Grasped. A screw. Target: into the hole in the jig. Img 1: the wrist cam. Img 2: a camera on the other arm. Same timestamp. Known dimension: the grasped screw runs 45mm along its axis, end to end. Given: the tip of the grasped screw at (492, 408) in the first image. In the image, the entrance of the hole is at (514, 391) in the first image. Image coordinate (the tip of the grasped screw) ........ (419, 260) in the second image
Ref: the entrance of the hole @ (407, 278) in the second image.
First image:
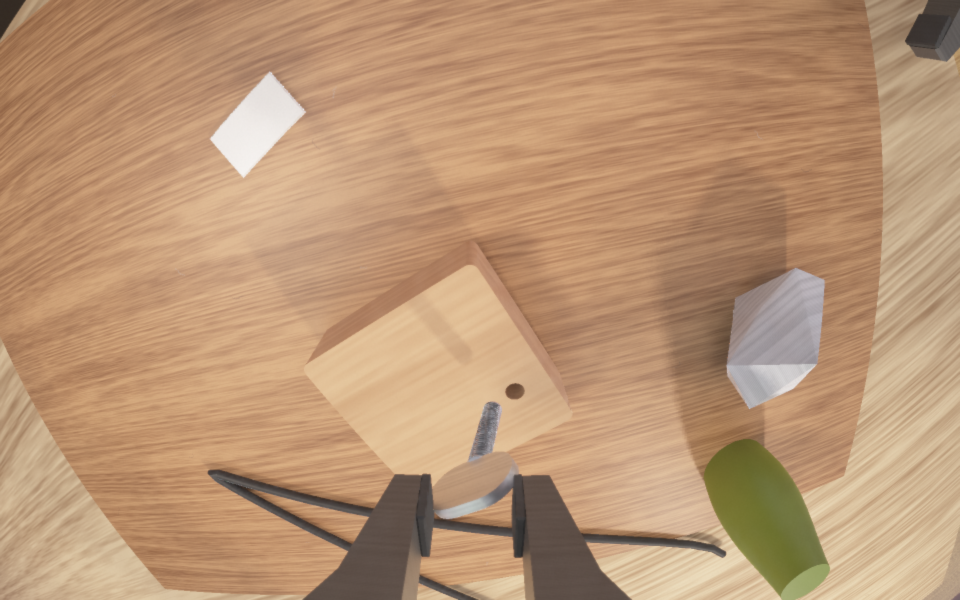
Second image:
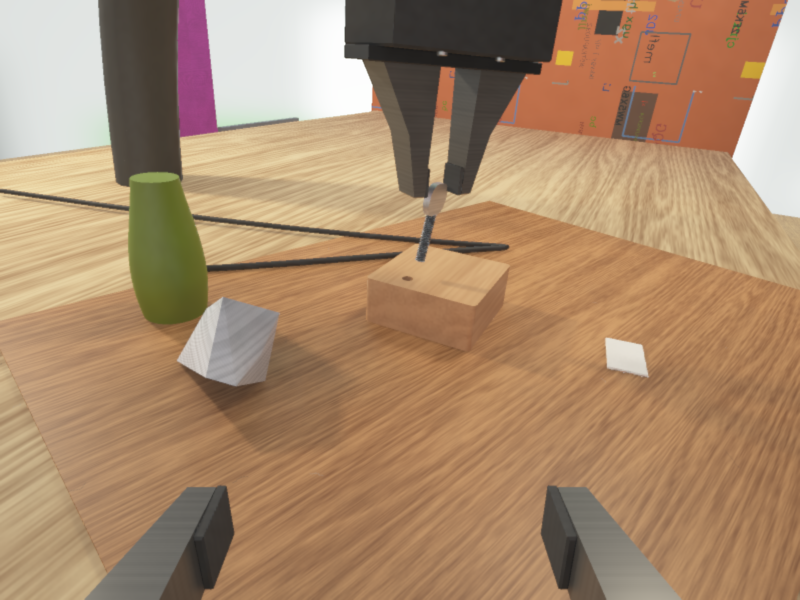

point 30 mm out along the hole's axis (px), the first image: (523, 448)
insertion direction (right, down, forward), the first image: [-0.02, -0.37, 0.93]
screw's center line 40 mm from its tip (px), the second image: (437, 191)
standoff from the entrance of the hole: 9.7 mm
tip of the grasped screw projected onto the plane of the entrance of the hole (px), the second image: (418, 276)
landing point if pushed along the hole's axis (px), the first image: (491, 392)
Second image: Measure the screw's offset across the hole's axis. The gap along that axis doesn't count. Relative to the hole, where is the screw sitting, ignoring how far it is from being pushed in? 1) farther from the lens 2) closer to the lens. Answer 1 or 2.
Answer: 1
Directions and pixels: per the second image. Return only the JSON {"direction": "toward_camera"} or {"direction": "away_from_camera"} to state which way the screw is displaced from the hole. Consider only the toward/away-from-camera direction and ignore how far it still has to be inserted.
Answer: {"direction": "away_from_camera"}
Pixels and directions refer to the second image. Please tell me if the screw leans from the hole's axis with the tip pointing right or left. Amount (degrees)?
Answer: left, 9°
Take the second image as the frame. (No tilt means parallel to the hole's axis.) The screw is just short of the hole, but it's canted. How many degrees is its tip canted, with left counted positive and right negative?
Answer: +9°
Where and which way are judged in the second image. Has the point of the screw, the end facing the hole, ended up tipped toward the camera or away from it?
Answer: Toward the camera
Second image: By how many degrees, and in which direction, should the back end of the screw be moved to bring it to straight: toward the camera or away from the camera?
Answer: 5°, toward the camera
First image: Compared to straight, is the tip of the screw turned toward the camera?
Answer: No
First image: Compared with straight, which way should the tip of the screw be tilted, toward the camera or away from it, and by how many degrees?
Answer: Toward the camera, 2°
